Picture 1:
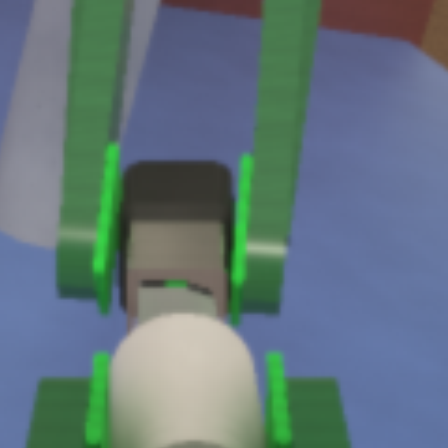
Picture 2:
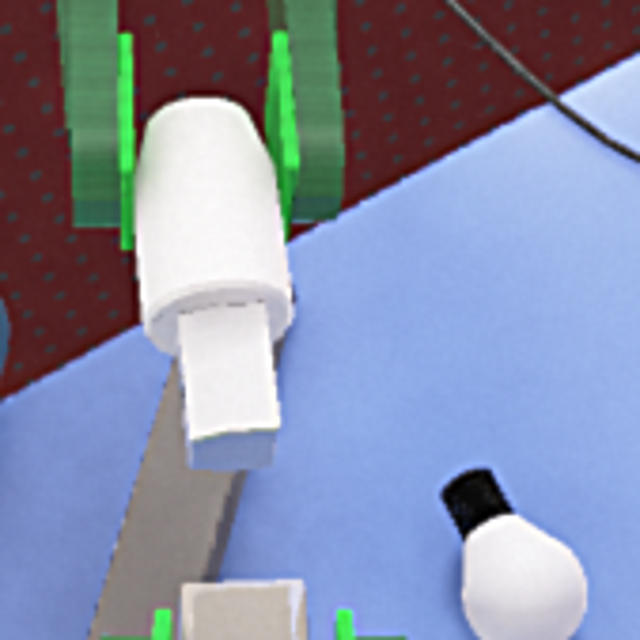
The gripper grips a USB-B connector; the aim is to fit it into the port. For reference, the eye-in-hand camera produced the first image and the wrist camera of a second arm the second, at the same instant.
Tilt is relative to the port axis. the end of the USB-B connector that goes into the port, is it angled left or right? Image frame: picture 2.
right
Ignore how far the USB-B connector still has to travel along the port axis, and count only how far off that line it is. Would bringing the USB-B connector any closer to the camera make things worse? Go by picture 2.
Yes
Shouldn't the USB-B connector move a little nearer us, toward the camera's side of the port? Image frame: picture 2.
No
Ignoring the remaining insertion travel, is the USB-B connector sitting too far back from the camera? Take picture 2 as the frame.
No.
